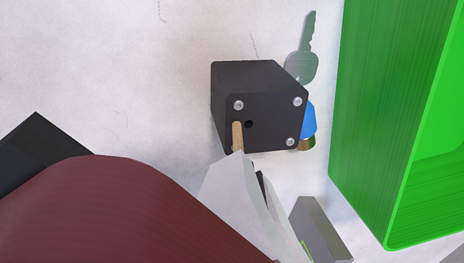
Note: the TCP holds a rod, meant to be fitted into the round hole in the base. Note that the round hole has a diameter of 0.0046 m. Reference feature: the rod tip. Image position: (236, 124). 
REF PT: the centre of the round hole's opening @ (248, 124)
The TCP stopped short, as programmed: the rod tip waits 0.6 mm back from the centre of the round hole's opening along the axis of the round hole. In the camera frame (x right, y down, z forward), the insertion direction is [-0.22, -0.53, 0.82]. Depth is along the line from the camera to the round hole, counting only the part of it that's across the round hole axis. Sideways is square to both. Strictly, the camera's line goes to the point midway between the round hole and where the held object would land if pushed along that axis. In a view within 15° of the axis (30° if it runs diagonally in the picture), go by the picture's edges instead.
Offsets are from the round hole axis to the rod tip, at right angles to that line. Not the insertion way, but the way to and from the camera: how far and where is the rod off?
3.1 mm too close to the camera
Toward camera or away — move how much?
3.1 mm away from the camera.
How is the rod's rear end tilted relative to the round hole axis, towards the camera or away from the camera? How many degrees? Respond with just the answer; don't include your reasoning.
1° away
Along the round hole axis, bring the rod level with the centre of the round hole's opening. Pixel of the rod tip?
(236, 124)
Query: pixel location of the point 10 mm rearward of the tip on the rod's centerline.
(237, 138)
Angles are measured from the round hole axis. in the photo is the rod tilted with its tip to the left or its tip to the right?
right
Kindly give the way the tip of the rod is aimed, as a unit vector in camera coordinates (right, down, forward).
[-0.03, -0.62, 0.79]
